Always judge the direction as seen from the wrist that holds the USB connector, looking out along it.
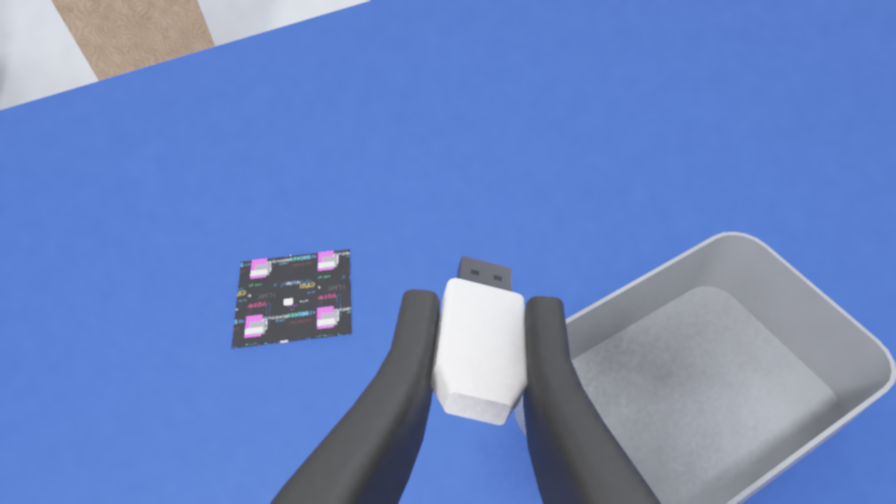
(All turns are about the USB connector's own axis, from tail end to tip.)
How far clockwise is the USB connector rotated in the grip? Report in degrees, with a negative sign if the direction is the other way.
+13

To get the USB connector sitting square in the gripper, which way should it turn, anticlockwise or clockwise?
Anticlockwise
